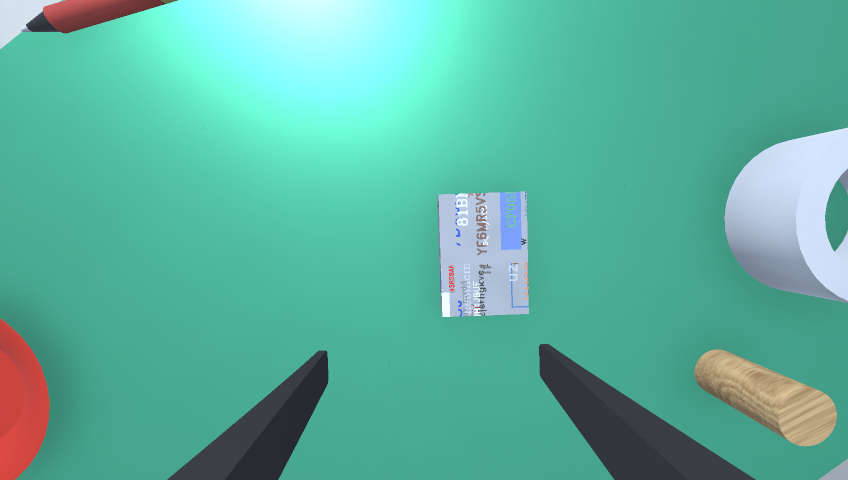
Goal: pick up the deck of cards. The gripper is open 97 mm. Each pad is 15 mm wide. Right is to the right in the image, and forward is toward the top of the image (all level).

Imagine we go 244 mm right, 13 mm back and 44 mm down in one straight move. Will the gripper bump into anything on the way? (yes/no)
no
